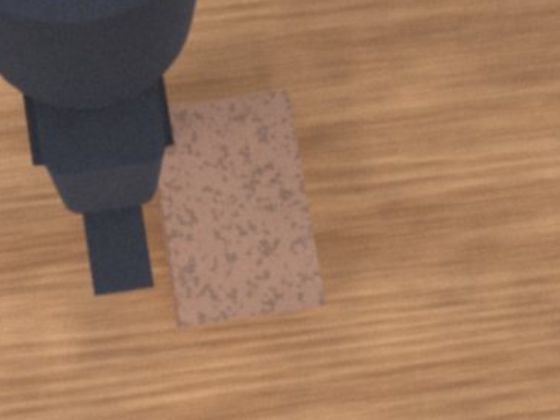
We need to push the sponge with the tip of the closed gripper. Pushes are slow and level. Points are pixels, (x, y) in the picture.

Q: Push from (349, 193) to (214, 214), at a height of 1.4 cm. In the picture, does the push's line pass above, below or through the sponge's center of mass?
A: Through it

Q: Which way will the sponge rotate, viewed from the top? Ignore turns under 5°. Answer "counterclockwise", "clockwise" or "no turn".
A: no turn
